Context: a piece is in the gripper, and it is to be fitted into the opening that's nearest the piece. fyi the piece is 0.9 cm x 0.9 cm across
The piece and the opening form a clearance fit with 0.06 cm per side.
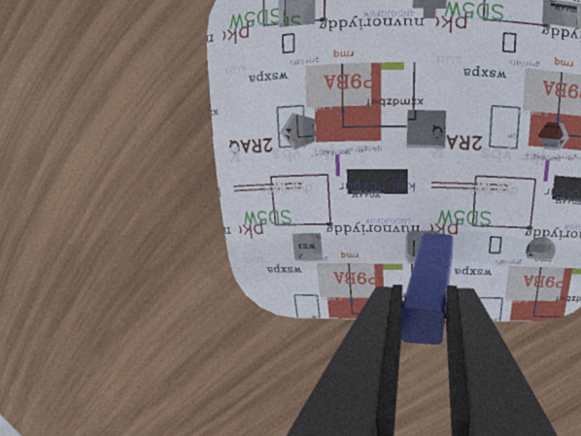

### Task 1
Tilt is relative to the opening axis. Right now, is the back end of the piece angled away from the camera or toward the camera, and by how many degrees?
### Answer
Away from the camera, 3 degrees

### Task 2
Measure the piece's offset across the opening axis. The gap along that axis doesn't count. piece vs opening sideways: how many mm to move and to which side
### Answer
3.8 mm, left

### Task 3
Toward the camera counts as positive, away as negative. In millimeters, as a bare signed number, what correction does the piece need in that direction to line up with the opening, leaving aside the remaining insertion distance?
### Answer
-1.7

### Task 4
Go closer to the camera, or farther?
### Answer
Farther.

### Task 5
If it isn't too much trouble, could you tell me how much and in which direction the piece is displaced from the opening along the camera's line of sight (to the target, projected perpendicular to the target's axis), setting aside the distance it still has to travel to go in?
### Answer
1.7 mm toward the camera

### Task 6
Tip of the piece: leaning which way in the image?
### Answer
Right
